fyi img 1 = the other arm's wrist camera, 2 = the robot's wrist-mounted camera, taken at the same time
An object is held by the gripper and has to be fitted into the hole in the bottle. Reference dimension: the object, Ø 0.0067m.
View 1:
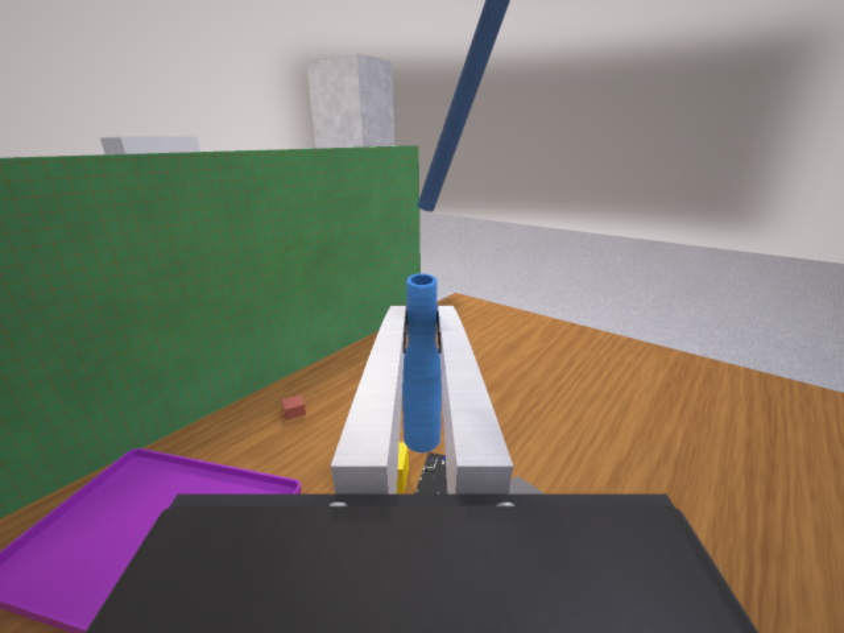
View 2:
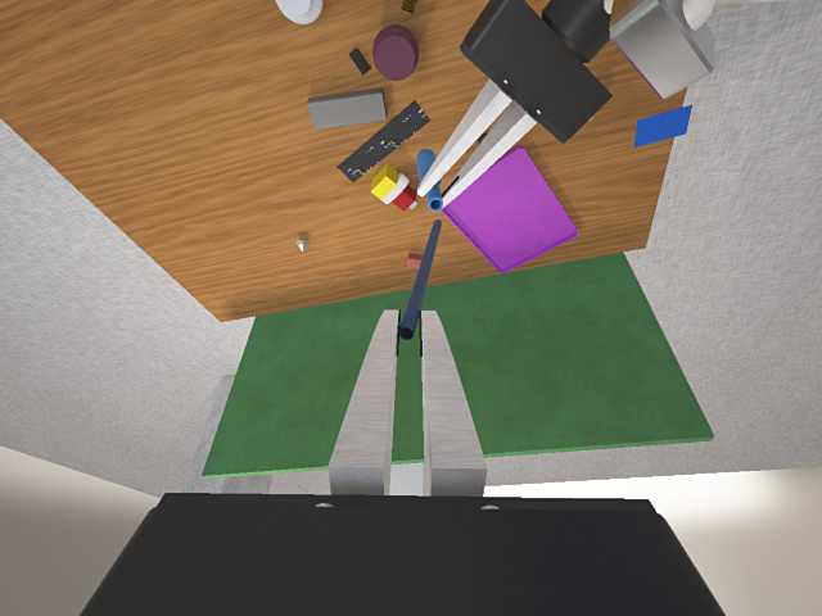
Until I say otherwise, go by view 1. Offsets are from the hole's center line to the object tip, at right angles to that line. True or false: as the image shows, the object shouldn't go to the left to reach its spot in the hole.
False
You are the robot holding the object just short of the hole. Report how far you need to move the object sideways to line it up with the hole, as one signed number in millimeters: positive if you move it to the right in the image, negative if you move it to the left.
-1.4 mm
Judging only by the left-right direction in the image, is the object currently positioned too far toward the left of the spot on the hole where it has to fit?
No
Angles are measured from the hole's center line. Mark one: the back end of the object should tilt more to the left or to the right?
left
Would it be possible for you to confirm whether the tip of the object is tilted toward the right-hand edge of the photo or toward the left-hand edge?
It is tilted toward the left-hand edge.
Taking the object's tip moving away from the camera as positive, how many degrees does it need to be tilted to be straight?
-6°
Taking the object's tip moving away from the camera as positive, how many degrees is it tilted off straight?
6°
